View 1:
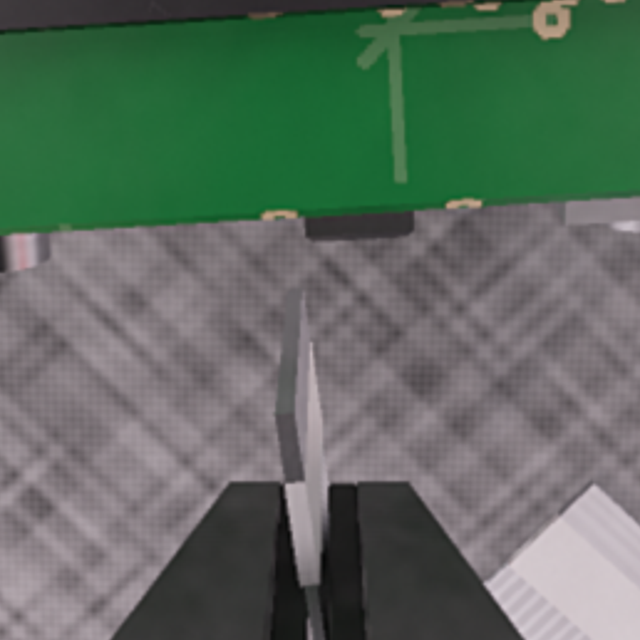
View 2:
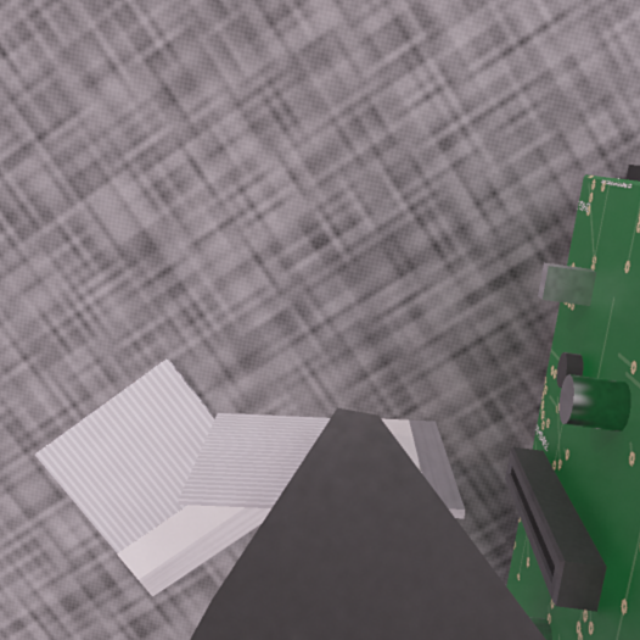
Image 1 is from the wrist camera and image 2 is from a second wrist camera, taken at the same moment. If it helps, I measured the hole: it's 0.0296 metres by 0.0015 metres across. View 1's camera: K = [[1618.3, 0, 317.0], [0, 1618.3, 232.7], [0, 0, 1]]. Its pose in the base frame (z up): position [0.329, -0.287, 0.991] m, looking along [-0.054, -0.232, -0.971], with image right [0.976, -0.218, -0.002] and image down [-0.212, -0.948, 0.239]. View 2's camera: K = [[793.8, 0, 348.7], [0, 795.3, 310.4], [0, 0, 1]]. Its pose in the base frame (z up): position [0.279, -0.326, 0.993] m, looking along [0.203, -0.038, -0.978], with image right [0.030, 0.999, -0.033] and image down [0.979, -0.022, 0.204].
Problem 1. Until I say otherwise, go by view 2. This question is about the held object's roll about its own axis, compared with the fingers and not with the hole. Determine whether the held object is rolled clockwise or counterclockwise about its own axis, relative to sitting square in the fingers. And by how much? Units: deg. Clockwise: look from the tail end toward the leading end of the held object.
0 degrees
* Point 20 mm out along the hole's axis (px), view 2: (376, 493)
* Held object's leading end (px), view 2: (447, 463)
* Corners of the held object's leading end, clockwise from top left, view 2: (435, 421), (464, 509), (464, 517), (434, 428)
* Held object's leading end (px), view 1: (290, 342)
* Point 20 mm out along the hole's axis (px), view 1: (371, 483)
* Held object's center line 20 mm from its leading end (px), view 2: (296, 456)
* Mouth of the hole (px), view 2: (528, 513)
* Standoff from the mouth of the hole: 11.1 mm
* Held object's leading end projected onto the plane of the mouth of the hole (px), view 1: (278, 170)
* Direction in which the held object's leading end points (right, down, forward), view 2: [1.00, 0.05, 0.02]
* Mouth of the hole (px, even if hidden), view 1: (353, 173)
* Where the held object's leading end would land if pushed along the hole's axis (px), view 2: (531, 474)
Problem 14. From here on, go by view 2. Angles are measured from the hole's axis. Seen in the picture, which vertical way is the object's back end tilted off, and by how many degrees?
Down, 5°
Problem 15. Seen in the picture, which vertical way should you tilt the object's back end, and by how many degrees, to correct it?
Up, 5°
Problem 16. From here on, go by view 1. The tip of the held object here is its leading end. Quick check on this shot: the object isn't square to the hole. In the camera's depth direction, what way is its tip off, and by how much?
Away from the camera, 3°
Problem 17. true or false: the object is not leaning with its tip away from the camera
false
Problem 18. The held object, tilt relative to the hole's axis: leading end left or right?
Left
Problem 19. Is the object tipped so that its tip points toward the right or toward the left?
Its tip points toward the left.
